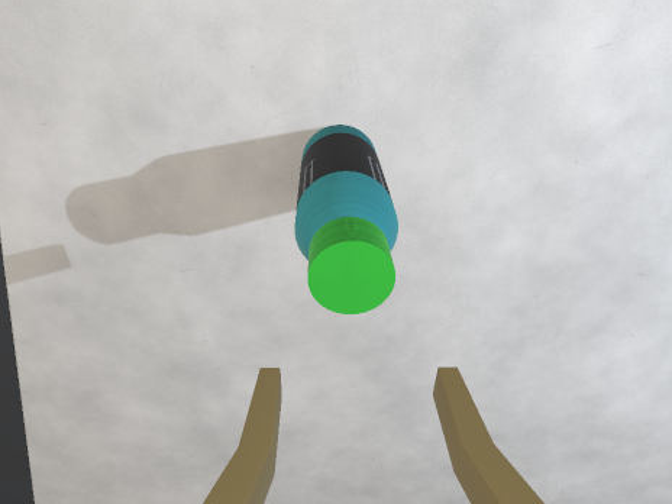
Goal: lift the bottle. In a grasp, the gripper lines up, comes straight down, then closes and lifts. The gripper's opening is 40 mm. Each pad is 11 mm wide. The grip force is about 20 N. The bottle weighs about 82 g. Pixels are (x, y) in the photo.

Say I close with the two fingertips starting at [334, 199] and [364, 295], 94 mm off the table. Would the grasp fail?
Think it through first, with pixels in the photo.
Way in: clear.
The fingers overlap it by 17 mm from their tips.
Width at the pads: 27 mm
Once gripped, the pads press on it head-on.
Weight: about 82 g
Center of mass: [343, 201], 1 mm horizontally from the middle of where it's gripped
The pads can hold that.
Answer: No.
